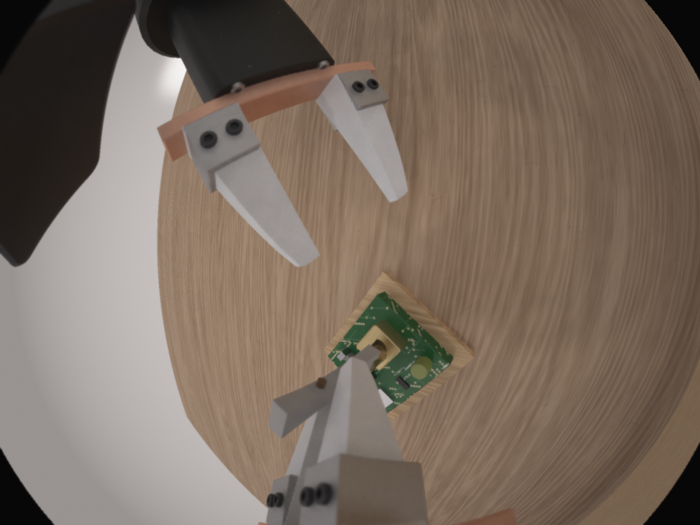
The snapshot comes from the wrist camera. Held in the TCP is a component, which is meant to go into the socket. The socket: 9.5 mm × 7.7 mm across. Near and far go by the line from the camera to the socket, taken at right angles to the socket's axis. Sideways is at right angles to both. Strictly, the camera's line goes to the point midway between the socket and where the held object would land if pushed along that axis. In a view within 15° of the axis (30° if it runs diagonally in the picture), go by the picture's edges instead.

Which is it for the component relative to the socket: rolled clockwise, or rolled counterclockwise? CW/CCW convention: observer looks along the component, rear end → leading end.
counterclockwise
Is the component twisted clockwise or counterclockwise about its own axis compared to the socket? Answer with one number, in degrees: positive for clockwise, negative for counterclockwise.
-16.8
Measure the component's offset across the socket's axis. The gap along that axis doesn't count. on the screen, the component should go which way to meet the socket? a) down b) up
b
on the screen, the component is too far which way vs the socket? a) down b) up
a
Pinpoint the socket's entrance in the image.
(376, 348)
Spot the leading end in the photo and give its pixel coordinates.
(378, 353)
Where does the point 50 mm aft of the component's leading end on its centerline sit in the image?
(296, 409)
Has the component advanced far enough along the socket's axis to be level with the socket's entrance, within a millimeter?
yes
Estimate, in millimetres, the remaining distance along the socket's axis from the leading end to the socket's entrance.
0.2 mm
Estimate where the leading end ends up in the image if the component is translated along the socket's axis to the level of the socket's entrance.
(378, 353)
